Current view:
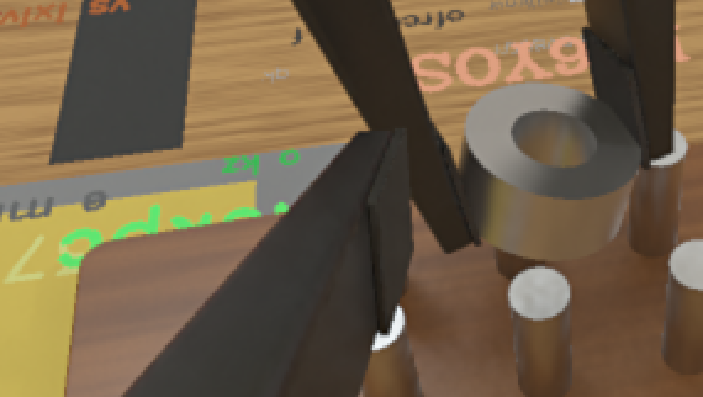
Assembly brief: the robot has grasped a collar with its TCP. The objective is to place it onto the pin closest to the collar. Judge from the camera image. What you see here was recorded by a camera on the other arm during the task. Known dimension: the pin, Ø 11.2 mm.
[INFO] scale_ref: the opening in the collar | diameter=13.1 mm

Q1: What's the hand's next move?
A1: Tilt the collar's upper end 13° left and 8° towards the camera, pivoting on its lower end. Shift the collar 1.0 mm left and 4.1 mm away from the camera. Then slide it straight on.
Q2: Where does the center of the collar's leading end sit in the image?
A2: [539, 200]
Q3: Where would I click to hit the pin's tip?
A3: [539, 292]
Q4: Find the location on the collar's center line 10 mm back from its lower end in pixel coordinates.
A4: [550, 152]
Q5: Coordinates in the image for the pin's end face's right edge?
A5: [569, 290]
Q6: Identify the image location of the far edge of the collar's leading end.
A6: [532, 145]
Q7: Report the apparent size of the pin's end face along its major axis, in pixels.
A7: 61 px
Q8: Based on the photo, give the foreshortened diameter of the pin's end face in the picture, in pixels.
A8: 51 px
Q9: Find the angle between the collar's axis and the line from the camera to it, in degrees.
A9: 48°
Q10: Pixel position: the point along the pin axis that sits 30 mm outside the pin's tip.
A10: [532, 189]
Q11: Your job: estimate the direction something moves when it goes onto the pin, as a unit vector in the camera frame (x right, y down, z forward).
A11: [0.00, 0.64, 0.77]
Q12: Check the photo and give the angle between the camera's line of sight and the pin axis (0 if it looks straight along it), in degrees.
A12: 34°
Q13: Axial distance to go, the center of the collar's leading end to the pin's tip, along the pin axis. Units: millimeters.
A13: 32.3 mm
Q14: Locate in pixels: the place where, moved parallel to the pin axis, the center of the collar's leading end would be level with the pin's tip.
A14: [545, 311]
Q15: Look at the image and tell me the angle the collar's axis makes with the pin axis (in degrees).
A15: 15°
